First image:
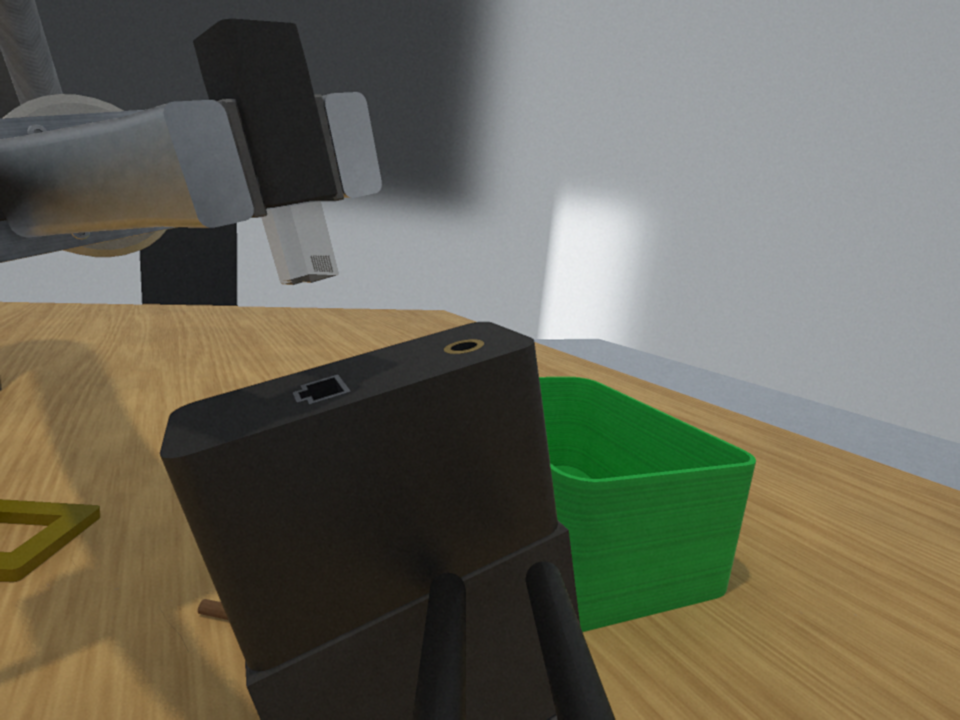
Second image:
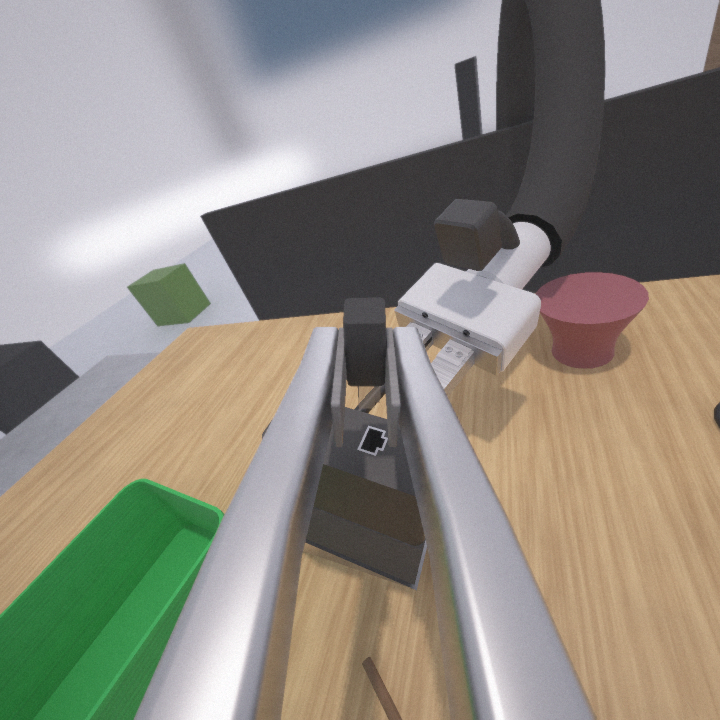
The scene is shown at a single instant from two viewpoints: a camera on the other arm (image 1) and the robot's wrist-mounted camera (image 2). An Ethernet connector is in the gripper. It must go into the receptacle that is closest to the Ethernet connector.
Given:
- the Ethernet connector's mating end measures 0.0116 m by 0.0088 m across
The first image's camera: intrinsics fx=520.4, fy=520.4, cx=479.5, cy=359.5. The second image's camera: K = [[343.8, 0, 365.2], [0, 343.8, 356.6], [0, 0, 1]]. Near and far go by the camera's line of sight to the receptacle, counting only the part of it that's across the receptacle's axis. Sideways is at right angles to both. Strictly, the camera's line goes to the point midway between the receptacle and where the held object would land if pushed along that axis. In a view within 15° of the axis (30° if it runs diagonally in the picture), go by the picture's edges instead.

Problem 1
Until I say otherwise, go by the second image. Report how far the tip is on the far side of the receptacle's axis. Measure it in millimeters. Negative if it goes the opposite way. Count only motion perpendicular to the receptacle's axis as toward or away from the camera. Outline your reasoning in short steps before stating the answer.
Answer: The second image: tip at (366,398), receptacle at (371,440)
The first image: tip at (310,278), receptacle at (324,388)
Let g be the gap along the axis, d the offset away from the second image's camera, and s the offset to the right in the second image
s ≈ -1.5 mm
In the second image it looks 17.2 mm out along the axis: 0.55 g + 0.84 d + 0.01 s = 17.2
In the first image it looks 22.9 mm out along the axis: 0.95 g - 0.29 d - 0.15 s = 22.9
Solving: g = 25.1 mm, d = 4.1 mm
=> 4.1
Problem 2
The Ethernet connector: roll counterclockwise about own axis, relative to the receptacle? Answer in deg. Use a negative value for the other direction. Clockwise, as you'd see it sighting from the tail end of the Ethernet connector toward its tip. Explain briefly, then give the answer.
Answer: Across its tip, its midline runs from (356,398) to (377,398)
Matched to the receptacle, that would run from (357,395) to (376,401)
So it's rolled about 21° counterclockwise
=> 21
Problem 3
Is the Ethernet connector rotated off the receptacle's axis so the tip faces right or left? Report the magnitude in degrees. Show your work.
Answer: Tip at (366,398)
30 mm back along its center line: (365,343)
If it were straight, that would be at (364,344)
The difference has a component of 0.9 px right
At about 2.77 px/mm, that's 0.9 / 2.77 = 0.3 mm
Its tail end leans asin(0.3 / 30) = 1° that way, so its tip points left
=> left, 1°
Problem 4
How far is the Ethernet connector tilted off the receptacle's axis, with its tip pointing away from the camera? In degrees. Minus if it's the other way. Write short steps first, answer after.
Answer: Tip at (366,398)
30 mm back along its center line: (365,343)
If it were straight, that would be at (364,344)
The difference has a component of 1.0 px away from the camera
At about 1.82 px/mm, that's 1.0 / 1.82 = 0.5 mm
Its tail end leans asin(0.5 / 30) = 1° that way, so its tip points toward the camera
=> -1
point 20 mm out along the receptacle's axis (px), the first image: (300,303)
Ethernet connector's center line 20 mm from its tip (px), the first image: (283,177)
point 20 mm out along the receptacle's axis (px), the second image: (371,413)
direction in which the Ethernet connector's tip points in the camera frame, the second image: [0.02, 0.74, 0.67]
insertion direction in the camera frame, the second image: [0.03, 0.73, 0.69]
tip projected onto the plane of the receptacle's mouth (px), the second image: (368,432)
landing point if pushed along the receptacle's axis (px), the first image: (340,388)
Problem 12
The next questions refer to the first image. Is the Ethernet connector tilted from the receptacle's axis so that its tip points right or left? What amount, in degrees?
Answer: 0°
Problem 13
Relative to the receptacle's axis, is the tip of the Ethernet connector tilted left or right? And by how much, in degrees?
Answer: 0°
